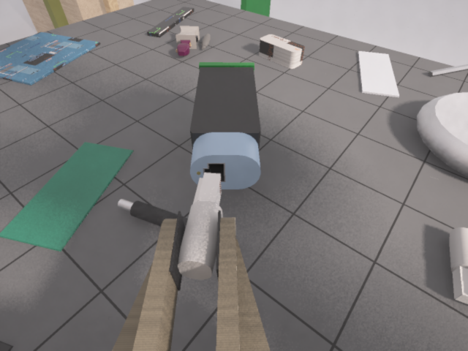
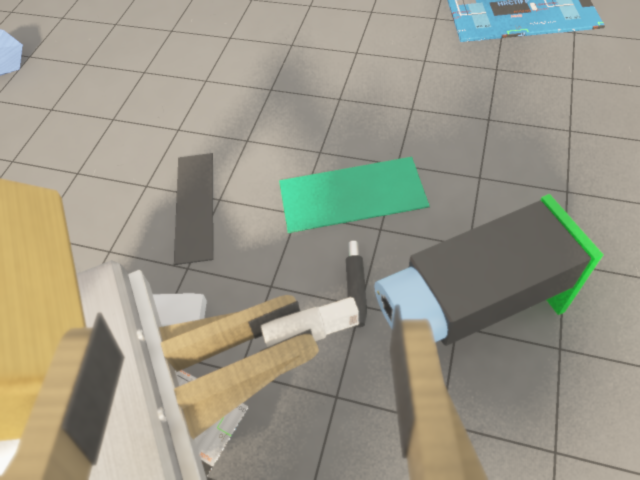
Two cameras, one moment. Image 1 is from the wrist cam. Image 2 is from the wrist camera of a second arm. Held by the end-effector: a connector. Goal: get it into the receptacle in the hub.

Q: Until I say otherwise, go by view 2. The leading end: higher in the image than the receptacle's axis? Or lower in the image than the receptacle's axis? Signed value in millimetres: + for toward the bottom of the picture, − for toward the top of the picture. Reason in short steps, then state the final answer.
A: Leading end at (356, 311), receptacle at (387, 308)
Gap along the axis ≈ 14.9 mm
Pushed straight in, it lands at (388, 297)
Its miss has a component of 10.4 px toward the top of the picture
Scale that way ≈ 2.38 px/mm
Offset = 10.4 / 2.38 = 4.4 mm
Answer: -4.4
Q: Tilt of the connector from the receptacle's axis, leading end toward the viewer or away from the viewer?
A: Toward
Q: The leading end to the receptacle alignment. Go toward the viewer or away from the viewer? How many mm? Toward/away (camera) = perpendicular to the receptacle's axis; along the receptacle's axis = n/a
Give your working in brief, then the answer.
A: View 2: leading end at (356, 311), receptacle at (387, 308)
View 1: leading end at (213, 182), receptacle at (216, 172)
Let g be the gap along the axis, d the offset away from view 2's camera, and s the offset downward in view 2
s ≈ -4.4 mm
In view 2 it looks 12.5 mm out along the axis: 0.97 g + 0.23 d = 12.5
In view 1 it looks 4.1 mm out along the axis: 0.72 g + 0.65 d + 0.23 s = 4.1
Solving: g = 14.9 mm, d = -8.7 mm
Answer: Away, 8.7 mm
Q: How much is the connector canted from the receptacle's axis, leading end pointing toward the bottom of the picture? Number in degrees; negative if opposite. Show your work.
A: Leading end at (356, 311)
30 mm back along its center line: (286, 333)
If it were straight, that would be at (289, 340)
The difference has a component of 7.7 px toward the top of the picture
At about 2.49 px/mm, that's 7.7 / 2.49 = 3.1 mm
Its rear end leans asin(3.1 / 30) = 6° that way, so its leading end points toward the bottom of the picture
Answer: 6
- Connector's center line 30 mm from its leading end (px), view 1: (199, 246)
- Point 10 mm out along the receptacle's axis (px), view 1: (215, 188)
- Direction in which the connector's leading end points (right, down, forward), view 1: [0.10, -0.72, 0.69]
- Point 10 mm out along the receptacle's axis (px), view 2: (367, 317)
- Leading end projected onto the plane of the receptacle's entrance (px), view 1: (214, 158)
